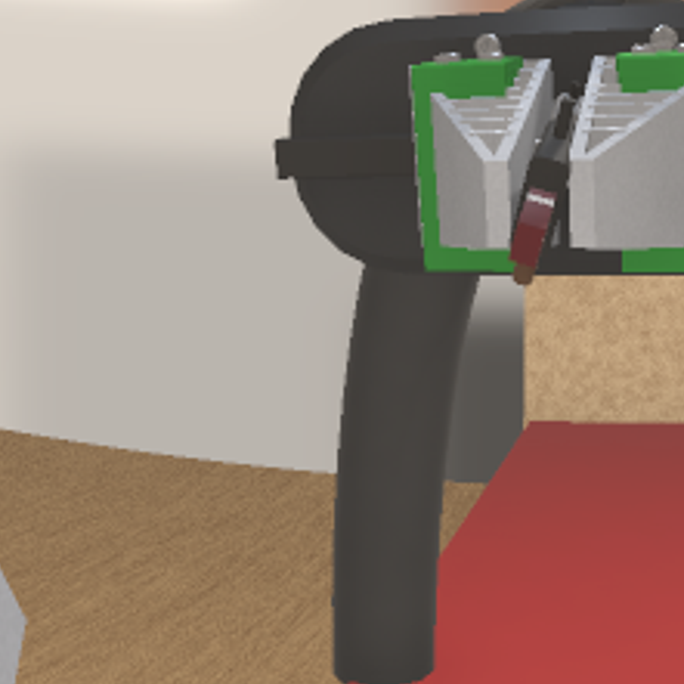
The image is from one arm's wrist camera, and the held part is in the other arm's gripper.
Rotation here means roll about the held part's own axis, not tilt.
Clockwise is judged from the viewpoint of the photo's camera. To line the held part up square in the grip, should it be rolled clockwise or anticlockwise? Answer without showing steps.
Anticlockwise

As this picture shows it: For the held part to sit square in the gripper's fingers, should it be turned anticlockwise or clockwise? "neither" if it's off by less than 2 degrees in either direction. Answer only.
Anticlockwise

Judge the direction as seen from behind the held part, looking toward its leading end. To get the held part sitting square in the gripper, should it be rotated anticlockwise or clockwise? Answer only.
Clockwise
